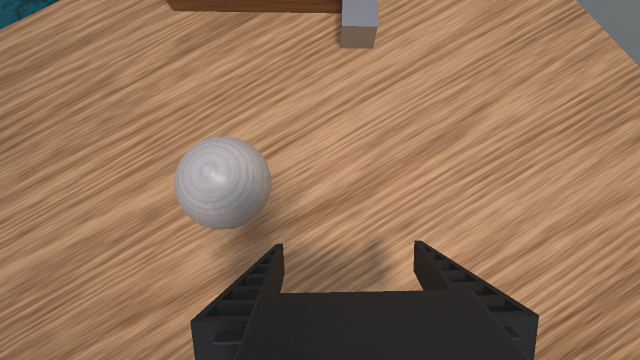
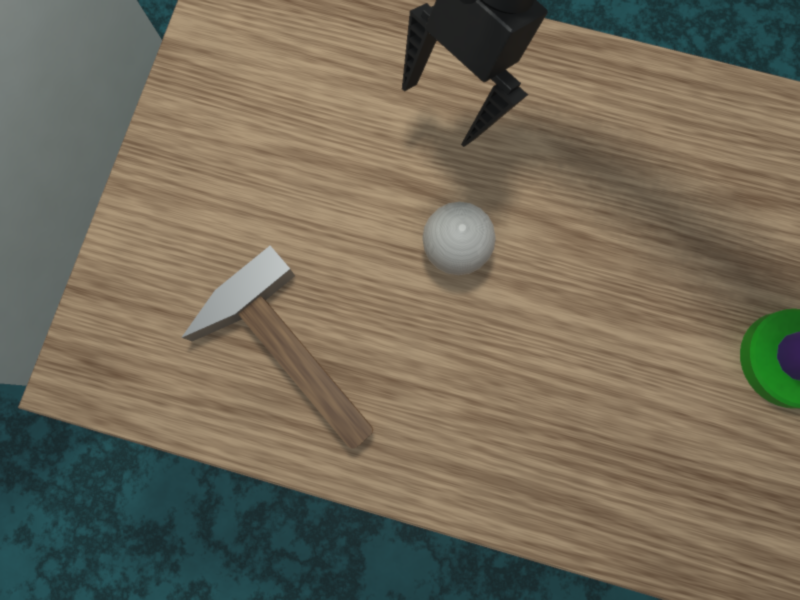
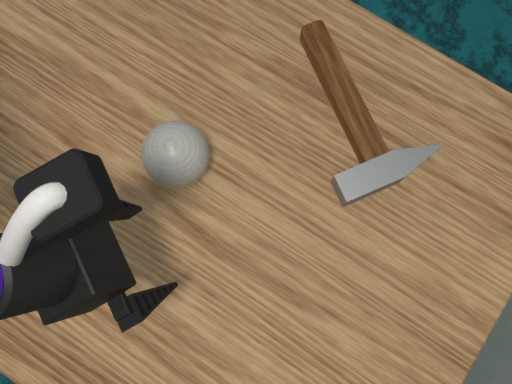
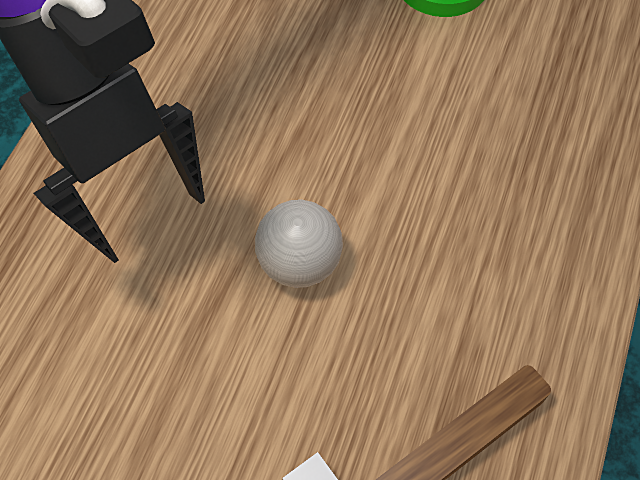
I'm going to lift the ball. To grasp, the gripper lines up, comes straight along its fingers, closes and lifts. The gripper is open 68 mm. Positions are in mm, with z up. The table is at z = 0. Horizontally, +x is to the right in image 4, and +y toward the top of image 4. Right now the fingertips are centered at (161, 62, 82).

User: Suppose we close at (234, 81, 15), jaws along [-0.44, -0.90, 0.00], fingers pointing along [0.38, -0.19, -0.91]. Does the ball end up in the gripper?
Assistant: No.
